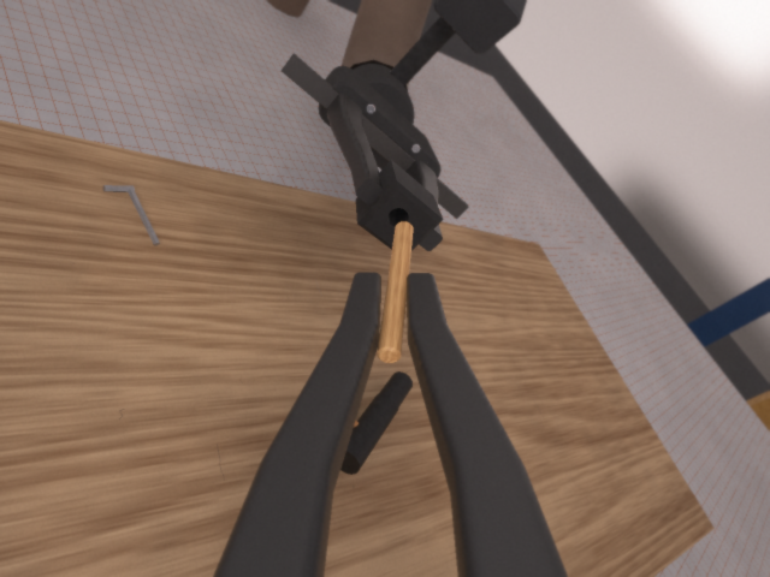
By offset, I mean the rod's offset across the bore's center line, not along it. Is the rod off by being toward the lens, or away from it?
Toward the lens, 8.8 mm.
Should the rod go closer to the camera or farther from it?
Farther
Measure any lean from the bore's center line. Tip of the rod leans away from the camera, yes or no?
No
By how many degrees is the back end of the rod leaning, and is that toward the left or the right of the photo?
12°, toward the left.
